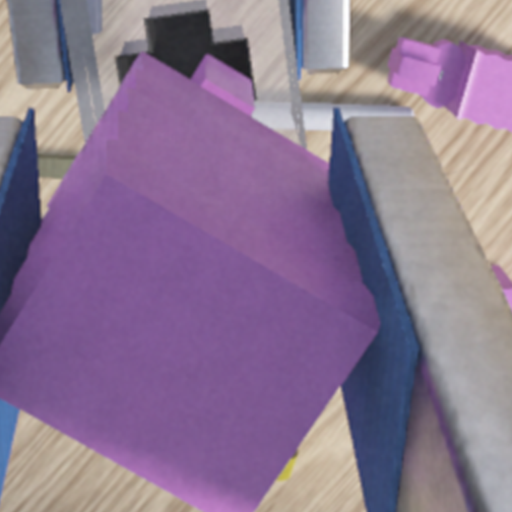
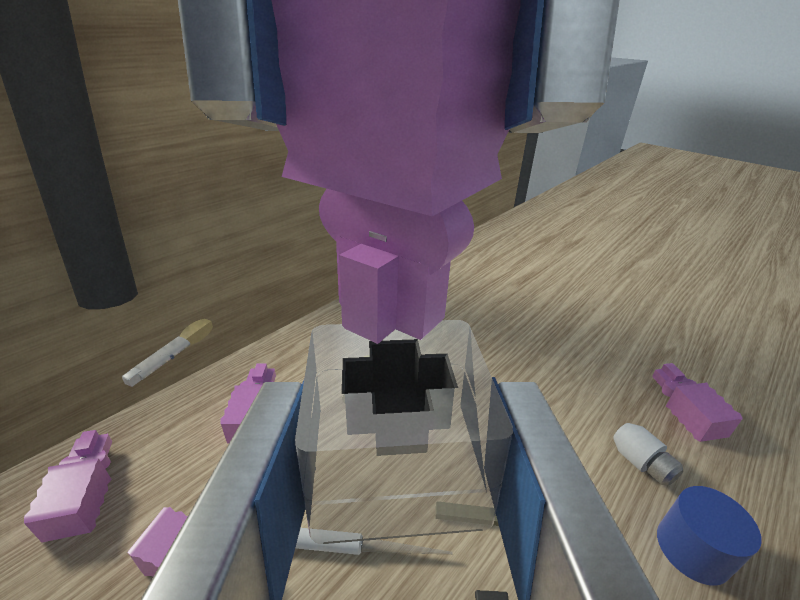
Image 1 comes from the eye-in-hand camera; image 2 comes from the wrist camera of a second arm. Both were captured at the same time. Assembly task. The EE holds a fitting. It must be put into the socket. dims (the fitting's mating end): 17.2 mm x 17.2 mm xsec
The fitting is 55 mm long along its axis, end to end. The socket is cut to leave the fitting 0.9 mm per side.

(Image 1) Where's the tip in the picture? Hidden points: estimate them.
[196, 117]
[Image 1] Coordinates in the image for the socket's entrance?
[186, 78]
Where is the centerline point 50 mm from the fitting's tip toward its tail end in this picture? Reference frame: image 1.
[178, 321]
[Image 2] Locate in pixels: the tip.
[390, 313]
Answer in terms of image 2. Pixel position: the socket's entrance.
[397, 372]
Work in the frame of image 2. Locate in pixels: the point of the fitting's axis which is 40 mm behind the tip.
[398, 43]
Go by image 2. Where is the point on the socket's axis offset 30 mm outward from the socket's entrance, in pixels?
[400, 211]
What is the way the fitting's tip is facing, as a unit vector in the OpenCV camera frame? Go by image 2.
[-0.04, 0.85, 0.52]
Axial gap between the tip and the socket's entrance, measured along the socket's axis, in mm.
11.0 mm
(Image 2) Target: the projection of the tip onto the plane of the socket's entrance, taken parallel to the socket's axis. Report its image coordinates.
[390, 364]
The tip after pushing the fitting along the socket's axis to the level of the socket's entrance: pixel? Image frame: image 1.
[196, 92]
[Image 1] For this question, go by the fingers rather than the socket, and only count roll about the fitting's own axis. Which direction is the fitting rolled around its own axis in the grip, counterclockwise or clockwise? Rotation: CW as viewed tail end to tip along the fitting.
Clockwise
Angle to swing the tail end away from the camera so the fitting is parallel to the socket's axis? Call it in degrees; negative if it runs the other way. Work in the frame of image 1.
1
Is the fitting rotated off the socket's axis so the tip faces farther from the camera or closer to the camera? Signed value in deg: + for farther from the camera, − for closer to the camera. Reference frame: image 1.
1
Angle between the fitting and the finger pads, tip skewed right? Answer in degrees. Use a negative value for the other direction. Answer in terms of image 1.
2
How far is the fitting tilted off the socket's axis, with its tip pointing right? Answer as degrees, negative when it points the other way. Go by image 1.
1
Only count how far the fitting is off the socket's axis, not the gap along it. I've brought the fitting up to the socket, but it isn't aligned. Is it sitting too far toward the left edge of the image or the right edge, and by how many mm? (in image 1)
The right edge, 1.6 mm
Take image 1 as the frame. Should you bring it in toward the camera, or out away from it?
In toward the camera
